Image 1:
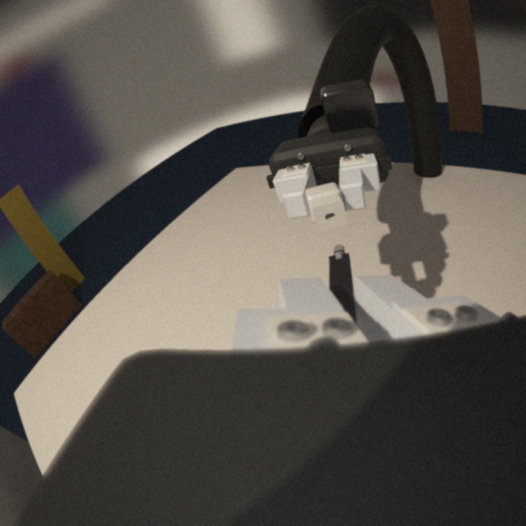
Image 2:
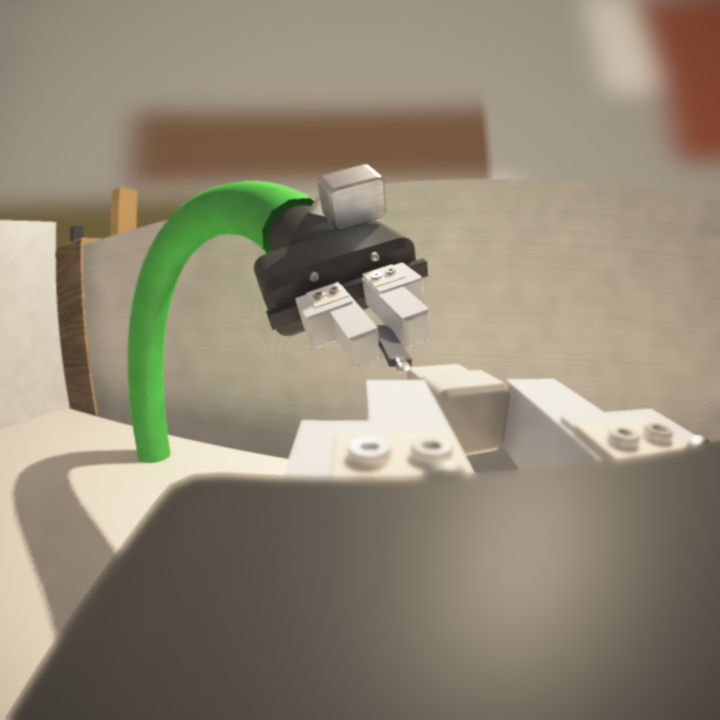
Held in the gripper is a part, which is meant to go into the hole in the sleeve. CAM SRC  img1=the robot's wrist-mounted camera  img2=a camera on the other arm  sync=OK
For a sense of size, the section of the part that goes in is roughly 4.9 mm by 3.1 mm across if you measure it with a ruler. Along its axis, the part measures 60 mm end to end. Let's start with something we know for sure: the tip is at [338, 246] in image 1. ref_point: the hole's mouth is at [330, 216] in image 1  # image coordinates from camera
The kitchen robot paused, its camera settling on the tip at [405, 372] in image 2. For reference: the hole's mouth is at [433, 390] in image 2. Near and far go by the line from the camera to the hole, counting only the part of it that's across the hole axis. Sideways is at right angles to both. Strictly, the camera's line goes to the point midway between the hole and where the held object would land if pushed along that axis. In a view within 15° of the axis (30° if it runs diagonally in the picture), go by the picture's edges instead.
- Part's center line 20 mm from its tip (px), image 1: [340, 272]
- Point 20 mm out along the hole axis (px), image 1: [337, 236]
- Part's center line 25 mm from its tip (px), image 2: [393, 349]
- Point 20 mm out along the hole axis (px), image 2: [408, 371]
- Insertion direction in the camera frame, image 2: [0.22, 0.24, -0.94]
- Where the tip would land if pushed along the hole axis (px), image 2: [435, 396]
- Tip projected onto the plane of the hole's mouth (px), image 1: [329, 219]
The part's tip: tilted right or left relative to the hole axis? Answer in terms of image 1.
Right
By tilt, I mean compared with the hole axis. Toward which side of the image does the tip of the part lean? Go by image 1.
Right
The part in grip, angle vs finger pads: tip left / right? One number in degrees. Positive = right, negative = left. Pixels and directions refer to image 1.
13
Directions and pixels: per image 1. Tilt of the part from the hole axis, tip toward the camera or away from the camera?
Away
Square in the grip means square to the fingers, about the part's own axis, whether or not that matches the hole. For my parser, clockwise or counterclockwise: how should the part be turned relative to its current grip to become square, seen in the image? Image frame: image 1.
clockwise
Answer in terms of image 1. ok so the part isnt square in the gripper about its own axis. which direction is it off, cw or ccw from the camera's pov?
ccw
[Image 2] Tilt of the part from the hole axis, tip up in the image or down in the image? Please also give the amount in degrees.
9° down
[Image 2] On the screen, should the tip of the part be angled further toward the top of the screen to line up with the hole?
Yes
